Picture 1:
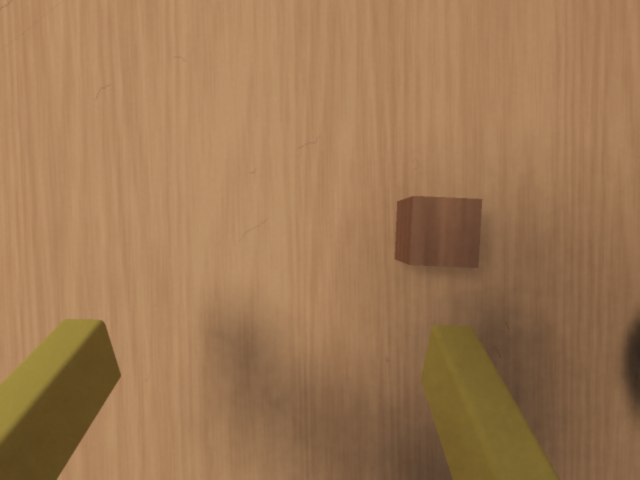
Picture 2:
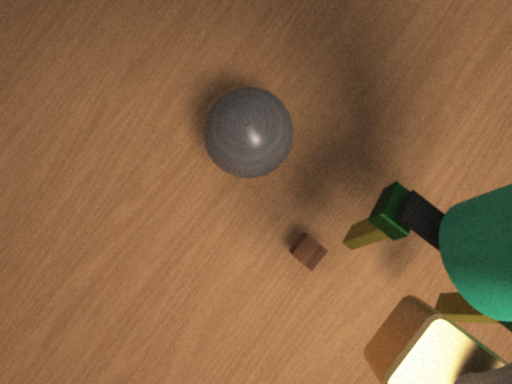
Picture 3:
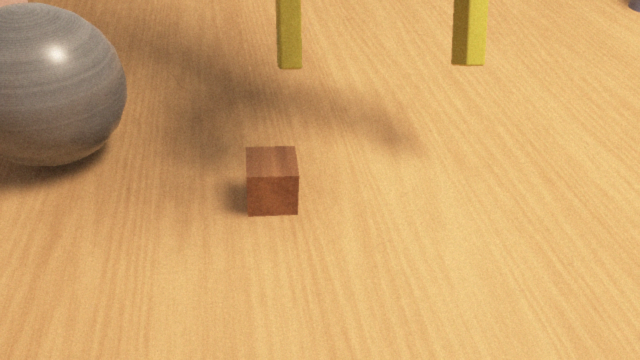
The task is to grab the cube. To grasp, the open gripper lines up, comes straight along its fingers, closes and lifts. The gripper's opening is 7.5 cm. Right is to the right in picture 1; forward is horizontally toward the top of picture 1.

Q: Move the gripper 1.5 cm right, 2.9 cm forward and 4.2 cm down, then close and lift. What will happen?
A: A finger hits the cube on the way in.
